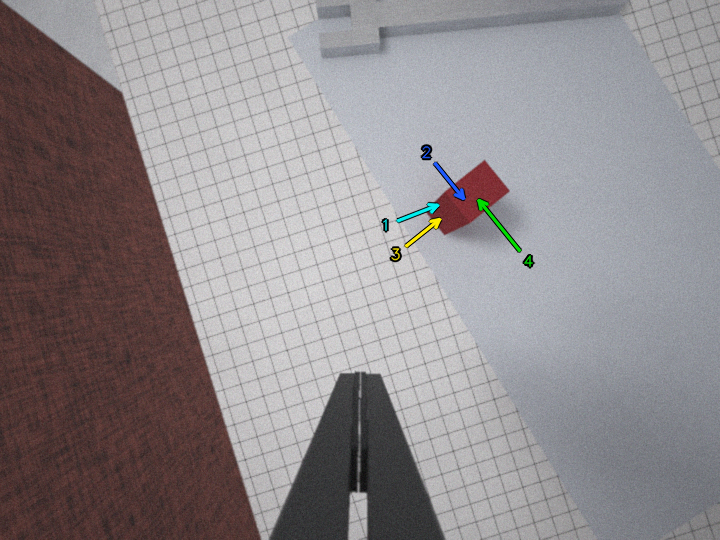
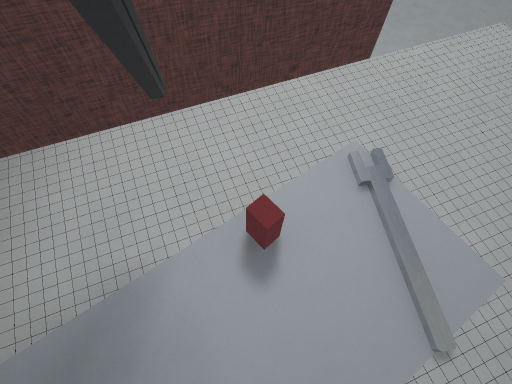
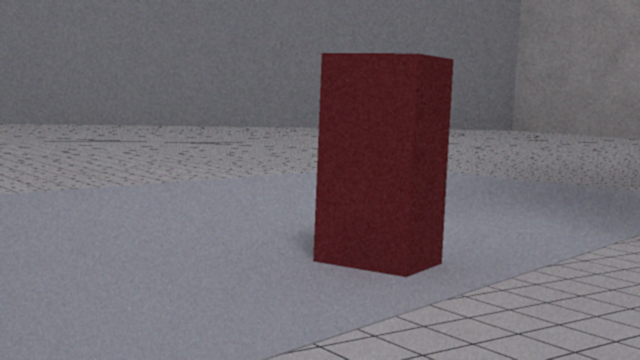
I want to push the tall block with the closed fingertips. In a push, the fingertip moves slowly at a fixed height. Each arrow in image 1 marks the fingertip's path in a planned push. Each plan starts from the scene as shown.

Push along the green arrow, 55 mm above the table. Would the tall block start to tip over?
Yes.

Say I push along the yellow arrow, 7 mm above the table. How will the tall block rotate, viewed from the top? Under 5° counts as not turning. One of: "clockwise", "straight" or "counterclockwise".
straight
